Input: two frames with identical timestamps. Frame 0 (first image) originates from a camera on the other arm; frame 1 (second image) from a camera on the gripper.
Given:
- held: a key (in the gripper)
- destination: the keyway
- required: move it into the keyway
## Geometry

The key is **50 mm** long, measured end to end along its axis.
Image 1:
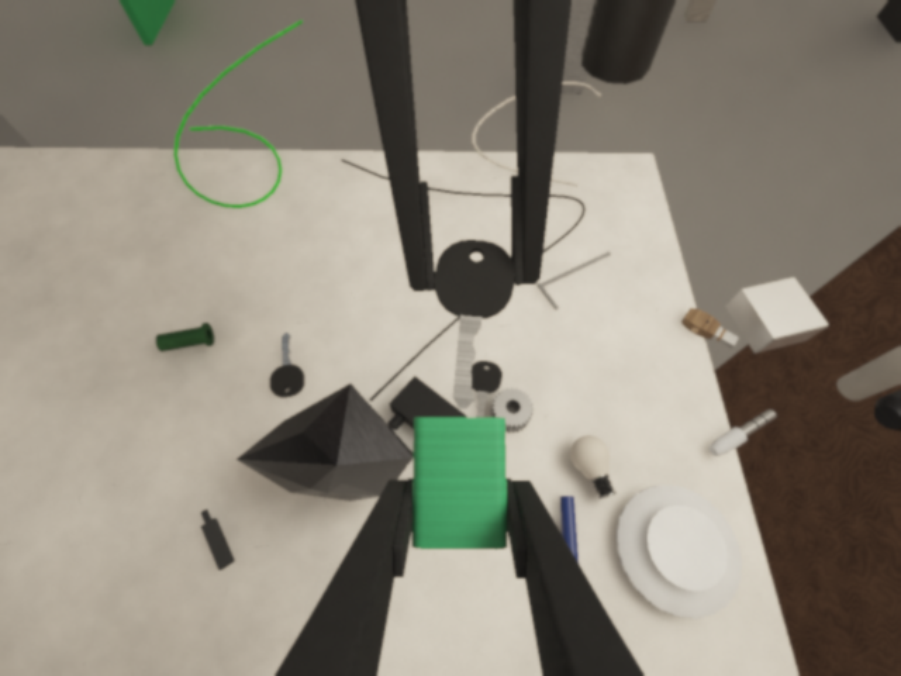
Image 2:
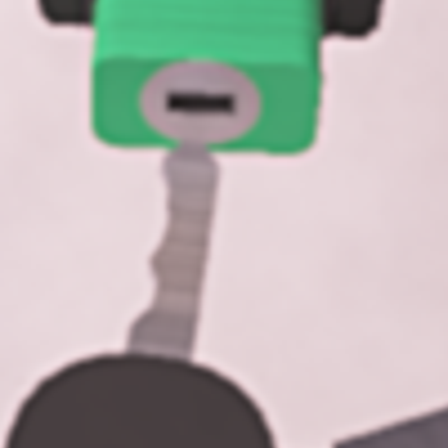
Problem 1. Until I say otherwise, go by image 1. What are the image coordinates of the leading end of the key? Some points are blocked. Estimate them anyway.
(462, 409)

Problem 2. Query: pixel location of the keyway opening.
(461, 417)

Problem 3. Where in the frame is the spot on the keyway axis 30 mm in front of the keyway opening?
(461, 309)

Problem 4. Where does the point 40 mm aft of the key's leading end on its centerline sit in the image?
(475, 272)

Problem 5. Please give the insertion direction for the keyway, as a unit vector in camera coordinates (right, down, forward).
[0.00, 0.98, -0.18]

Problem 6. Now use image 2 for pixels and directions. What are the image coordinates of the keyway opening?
(200, 103)

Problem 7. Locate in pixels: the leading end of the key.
(193, 148)

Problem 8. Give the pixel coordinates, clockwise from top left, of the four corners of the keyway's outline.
(166, 90), (235, 93), (234, 115), (166, 112)

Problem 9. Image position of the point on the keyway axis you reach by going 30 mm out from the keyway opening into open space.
(190, 351)

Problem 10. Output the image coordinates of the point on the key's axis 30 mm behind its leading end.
(151, 400)

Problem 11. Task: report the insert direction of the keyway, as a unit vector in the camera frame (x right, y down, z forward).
[0.06, -0.64, 0.76]

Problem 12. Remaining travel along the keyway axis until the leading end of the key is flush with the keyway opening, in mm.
2 mm

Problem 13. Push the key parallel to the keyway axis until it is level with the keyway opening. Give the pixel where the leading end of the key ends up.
(194, 130)

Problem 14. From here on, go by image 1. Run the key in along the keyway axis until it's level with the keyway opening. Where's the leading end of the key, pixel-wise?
(462, 418)

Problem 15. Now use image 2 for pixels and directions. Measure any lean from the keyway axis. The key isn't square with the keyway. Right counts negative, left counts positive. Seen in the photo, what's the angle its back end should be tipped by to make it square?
-5.3°

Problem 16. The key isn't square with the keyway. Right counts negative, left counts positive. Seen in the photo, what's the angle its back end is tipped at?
5.3°

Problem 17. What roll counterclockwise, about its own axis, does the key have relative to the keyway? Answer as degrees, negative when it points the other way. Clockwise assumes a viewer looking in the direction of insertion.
0.0

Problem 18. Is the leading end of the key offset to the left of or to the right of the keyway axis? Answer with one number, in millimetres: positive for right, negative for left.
0

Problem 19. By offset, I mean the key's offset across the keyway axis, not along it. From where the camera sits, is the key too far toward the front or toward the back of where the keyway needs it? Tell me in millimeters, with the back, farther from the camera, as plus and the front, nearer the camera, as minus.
+4 mm

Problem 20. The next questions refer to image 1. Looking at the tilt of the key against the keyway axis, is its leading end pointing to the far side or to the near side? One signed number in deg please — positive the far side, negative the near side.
-0.2
